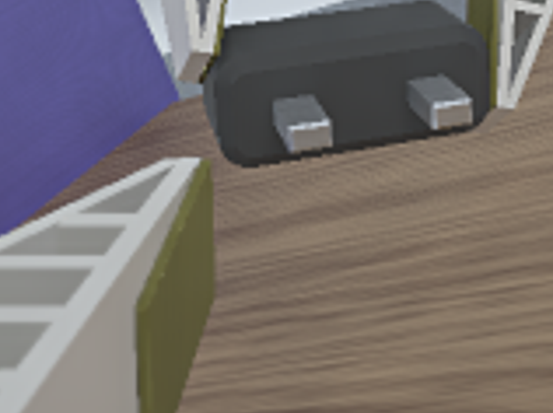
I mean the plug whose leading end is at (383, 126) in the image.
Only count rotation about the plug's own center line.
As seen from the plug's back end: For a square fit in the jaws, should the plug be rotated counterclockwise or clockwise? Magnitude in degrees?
18.3 deg counterclockwise
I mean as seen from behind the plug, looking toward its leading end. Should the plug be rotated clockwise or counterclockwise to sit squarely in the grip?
counterclockwise
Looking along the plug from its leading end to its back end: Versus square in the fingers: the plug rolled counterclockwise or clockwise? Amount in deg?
18.3 deg counterclockwise
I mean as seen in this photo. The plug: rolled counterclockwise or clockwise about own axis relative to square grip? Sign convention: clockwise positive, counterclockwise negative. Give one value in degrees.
-18.3
